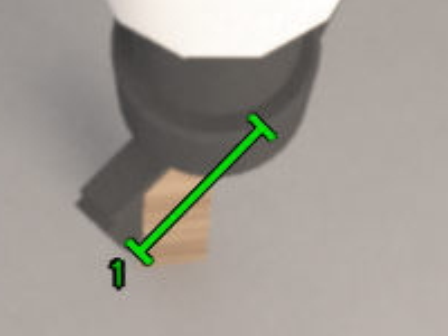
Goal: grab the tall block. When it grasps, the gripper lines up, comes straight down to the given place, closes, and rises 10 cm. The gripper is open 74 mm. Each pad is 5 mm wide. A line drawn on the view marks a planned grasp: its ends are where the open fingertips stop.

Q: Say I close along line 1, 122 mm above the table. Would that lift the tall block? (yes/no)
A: no
